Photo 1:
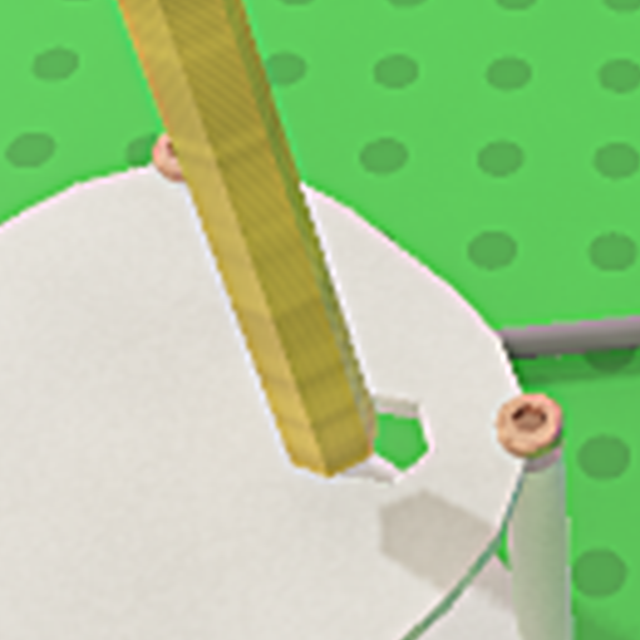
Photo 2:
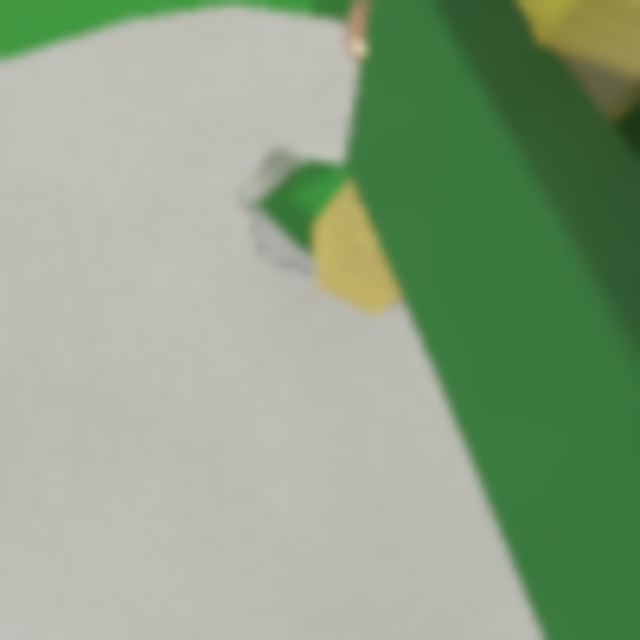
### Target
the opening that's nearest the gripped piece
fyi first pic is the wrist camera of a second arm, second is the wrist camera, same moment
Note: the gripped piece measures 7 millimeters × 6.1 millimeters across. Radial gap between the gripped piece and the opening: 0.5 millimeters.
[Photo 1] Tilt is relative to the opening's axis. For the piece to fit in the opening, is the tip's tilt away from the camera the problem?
No
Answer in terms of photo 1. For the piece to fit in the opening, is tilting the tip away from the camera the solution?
Yes
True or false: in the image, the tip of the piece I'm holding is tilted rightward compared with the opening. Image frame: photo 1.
True
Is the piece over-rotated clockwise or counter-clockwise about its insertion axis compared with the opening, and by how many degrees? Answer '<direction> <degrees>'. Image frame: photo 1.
clockwise 17
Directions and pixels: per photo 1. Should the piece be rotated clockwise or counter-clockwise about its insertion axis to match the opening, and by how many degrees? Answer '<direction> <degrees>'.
counter-clockwise 17
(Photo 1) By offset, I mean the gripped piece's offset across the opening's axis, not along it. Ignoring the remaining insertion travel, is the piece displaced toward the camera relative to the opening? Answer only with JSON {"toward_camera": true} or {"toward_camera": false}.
{"toward_camera": true}
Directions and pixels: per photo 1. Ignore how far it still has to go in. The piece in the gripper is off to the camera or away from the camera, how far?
To the camera, 2.8 mm.
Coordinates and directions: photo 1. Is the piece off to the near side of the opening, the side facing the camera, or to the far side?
near
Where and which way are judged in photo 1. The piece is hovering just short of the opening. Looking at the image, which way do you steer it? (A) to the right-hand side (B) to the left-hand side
A
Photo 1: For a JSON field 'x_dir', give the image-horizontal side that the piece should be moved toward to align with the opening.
right
